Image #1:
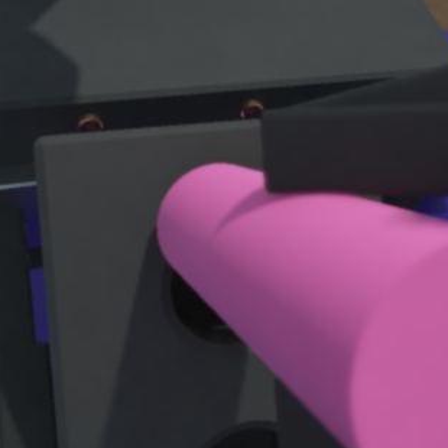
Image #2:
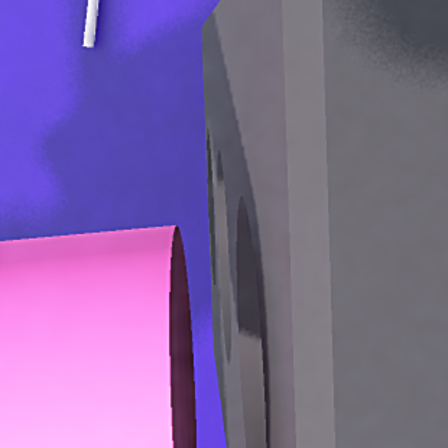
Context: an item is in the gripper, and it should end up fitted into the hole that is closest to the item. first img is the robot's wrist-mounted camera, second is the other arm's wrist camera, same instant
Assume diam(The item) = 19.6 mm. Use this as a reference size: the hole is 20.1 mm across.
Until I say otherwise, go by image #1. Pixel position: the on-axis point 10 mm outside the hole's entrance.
[246, 294]
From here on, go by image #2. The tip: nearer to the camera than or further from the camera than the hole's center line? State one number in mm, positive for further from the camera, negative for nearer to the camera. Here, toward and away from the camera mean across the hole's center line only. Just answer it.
-11.1
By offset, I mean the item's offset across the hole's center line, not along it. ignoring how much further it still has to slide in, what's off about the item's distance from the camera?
it's too close
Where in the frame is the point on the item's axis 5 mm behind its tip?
[92, 407]
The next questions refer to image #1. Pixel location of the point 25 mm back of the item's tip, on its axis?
[259, 247]
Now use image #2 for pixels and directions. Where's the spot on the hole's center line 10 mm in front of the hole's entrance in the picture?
[99, 379]
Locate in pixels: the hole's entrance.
[249, 359]
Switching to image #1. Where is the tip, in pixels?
[218, 224]
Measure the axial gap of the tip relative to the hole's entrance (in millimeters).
4.5 mm
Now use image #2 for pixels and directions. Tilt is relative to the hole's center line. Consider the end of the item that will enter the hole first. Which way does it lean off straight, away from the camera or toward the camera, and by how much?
Toward the camera, 4°
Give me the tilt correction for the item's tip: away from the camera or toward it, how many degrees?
Away from the camera, 4°
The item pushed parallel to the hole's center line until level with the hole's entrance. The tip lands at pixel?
[263, 382]
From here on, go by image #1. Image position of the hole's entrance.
[233, 285]
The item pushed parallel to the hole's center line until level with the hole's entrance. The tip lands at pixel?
[213, 222]
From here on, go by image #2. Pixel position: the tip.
[185, 393]
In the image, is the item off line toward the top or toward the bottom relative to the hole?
Toward the bottom
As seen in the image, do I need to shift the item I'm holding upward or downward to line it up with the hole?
upward
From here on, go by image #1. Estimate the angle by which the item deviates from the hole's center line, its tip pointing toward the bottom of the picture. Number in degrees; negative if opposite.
-3
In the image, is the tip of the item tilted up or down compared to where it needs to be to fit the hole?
up
